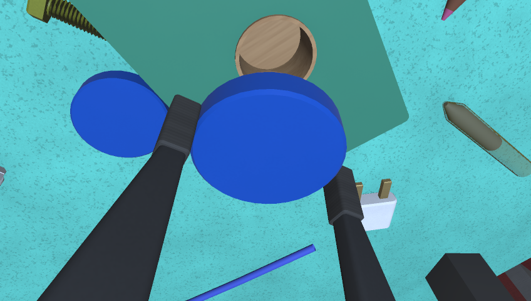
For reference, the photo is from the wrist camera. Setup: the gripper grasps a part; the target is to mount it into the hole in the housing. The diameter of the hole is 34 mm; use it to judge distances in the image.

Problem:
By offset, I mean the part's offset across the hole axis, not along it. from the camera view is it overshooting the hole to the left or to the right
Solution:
to the left

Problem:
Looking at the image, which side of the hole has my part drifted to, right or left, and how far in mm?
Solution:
Left, 9.0 mm

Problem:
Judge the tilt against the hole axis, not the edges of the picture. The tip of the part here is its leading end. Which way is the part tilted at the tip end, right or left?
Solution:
Right

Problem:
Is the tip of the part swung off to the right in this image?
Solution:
Yes.

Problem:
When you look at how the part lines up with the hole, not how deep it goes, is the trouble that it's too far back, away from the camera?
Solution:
No

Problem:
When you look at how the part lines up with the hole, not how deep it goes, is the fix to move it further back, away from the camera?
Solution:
Yes

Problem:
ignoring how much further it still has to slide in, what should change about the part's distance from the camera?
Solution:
make it farther

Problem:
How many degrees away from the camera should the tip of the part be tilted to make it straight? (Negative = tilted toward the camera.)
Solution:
3°

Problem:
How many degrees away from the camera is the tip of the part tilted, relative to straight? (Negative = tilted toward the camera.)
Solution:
-3°
